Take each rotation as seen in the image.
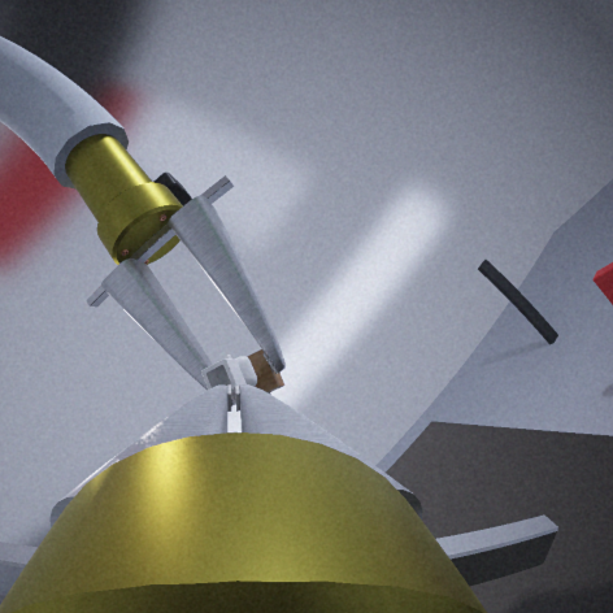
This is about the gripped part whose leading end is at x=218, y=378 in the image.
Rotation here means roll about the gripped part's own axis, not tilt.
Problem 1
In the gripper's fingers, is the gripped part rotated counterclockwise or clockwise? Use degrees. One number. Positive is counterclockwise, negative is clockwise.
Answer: -11.0

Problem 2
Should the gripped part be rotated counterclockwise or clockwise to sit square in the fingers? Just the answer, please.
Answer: counterclockwise
